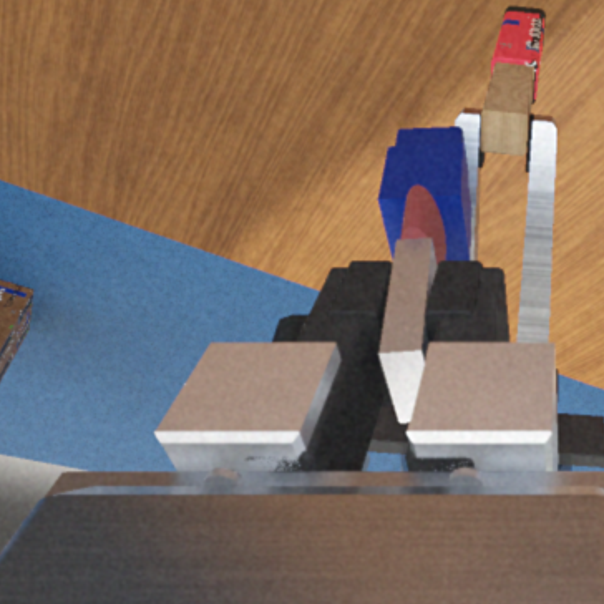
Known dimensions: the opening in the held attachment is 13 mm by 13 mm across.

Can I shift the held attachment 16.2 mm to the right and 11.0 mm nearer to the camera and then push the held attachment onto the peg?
No. Tilt the held attachment's tail end 7 degrees to the left and 4 degrees nearer to the camera, pivoting on its leading end. Twist it 6 degrees clockwise, as seen from its tail end. Then make that move, and slide it straight on.

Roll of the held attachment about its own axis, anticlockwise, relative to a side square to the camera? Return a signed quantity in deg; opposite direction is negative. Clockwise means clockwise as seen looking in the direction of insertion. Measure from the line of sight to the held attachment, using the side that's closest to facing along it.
+13

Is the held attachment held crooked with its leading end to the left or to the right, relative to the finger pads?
left
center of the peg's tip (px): (503, 134)
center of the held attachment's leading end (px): (434, 154)
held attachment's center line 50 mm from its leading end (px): (421, 282)
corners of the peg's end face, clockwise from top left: (484, 114), (524, 118), (522, 154), (483, 150)
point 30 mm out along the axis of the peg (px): (492, 192)
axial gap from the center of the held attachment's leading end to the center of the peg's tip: 1.7 mm
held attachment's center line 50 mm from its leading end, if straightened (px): (394, 265)
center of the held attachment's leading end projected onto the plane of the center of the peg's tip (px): (435, 151)
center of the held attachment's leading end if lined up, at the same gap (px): (503, 137)
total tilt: 8 degrees
